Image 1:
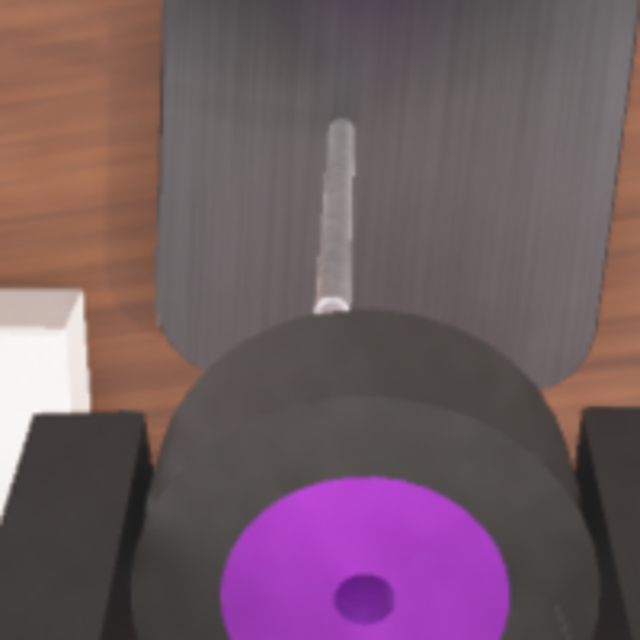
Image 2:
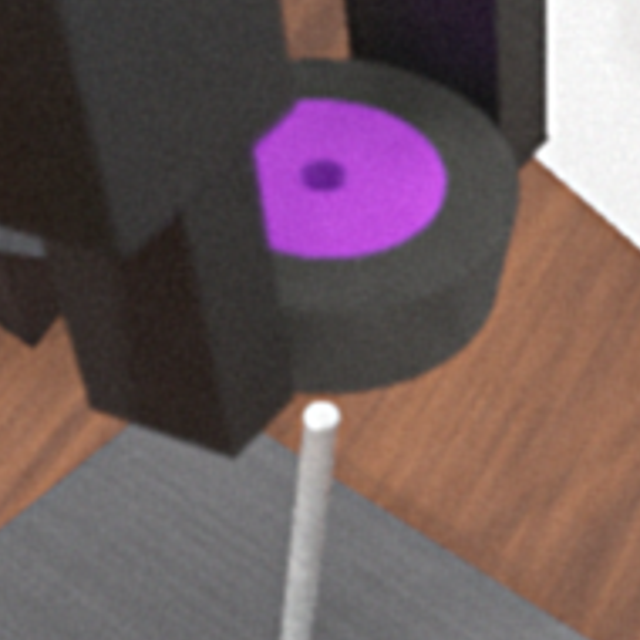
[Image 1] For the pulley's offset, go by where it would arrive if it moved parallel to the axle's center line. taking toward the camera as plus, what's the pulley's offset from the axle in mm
-1 mm

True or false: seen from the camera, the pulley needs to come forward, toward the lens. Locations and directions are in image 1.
True

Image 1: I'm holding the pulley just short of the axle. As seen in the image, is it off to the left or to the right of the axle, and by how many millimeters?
To the right, 3 mm

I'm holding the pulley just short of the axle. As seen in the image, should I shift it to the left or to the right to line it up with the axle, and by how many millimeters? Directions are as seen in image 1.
To the left, 3 mm

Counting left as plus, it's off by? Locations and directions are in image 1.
-3 mm
